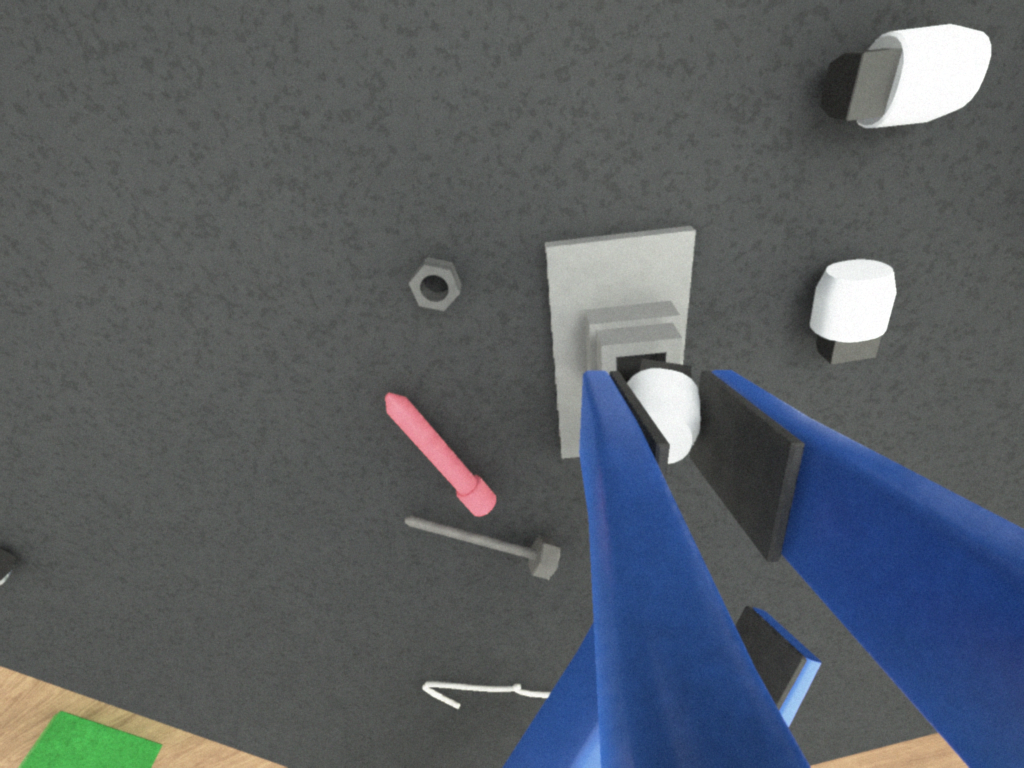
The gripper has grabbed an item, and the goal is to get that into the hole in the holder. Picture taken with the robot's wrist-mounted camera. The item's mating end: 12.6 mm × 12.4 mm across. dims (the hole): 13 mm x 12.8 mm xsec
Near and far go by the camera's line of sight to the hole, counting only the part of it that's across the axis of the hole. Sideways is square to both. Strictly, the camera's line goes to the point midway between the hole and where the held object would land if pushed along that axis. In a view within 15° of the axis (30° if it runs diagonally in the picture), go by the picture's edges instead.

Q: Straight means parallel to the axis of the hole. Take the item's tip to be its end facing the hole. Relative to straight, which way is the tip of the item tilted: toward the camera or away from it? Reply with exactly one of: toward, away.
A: away

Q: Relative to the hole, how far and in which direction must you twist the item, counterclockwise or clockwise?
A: Twist it 6° counterclockwise.

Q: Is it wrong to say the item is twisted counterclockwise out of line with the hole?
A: Yes

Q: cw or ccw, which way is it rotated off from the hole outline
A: cw

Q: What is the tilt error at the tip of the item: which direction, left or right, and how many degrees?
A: Right, 15°

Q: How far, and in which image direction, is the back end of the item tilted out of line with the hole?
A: 15° to the left

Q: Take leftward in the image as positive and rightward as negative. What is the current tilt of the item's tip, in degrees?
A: -15°

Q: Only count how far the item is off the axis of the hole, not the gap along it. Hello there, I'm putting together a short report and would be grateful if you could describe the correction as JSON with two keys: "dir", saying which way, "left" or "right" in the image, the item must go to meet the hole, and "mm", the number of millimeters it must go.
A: {"dir": "left", "mm": 4.7}

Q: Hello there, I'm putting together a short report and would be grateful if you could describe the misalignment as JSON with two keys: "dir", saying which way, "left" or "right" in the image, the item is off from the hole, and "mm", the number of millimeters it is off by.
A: {"dir": "right", "mm": 4.7}
